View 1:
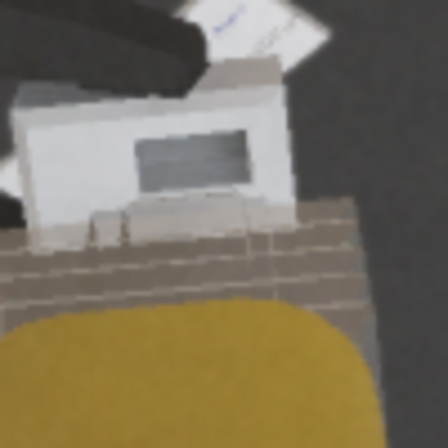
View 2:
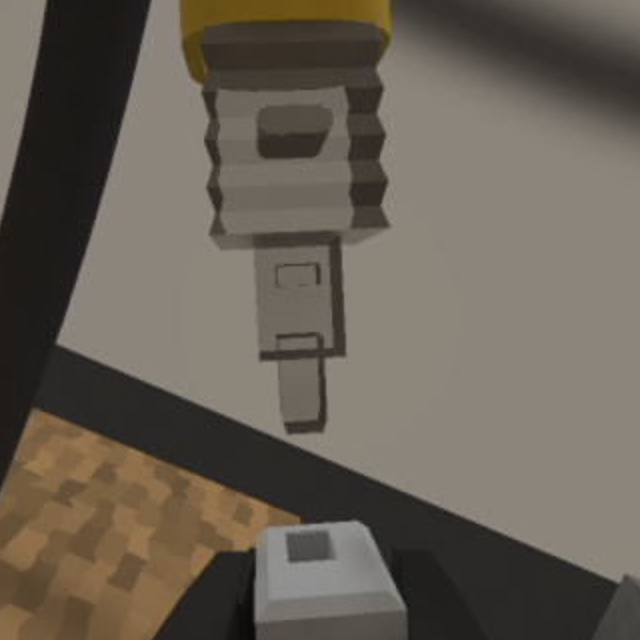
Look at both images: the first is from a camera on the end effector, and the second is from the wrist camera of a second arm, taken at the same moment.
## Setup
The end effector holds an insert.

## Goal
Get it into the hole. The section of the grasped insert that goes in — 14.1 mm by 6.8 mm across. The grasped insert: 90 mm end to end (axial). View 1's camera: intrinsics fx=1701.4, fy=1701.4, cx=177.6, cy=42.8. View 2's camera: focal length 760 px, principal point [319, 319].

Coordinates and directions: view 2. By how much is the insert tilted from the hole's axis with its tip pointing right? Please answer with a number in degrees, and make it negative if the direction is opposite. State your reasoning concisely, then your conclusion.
Tip at [303, 427]
50 mm back along its center line: [287, 115]
If it were straight, that would be at [287, 115]
The difference has a component of 0.0 px left
At about 6.28 px/mm, that's 0.0 / 6.28 = 0.0 mm
Its tail end leans asin(0.0 / 50) = 0° that way
Final answer: 0
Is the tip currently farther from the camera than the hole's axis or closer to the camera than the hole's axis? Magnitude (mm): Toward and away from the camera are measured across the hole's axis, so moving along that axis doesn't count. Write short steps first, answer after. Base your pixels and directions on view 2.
View 2: tip at [303, 427], hole at [309, 544]
View 1: tip at [188, 217], hole at [192, 163]
Let g be the gap along the axis, d the offset away from view 2's camera, and s the offset to the right in view 2
s ≈ -0.1 mm
In view 2 it looks 18.3 mm out along the axis: 0.95 g + 0.32 d = 18.3
In view 1 it looks 0.0 mm across the axis (right is positive): 0.99 d + 0.12 s = 0.0
Solving: g = 19.3 mm, d = 0.0 mm
Final answer: 0.0 mm
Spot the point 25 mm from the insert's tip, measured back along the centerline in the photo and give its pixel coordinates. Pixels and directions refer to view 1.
[182, 306]
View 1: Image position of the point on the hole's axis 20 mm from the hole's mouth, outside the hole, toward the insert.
[188, 220]
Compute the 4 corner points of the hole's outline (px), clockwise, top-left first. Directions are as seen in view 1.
[133, 141], [245, 131], [251, 184], [140, 194]
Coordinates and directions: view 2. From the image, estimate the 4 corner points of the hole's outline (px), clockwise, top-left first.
[285, 532], [327, 529], [336, 558], [288, 562]
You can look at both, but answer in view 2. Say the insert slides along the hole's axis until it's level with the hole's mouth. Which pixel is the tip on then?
[309, 544]
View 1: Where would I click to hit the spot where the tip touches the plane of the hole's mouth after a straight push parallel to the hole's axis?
[192, 162]
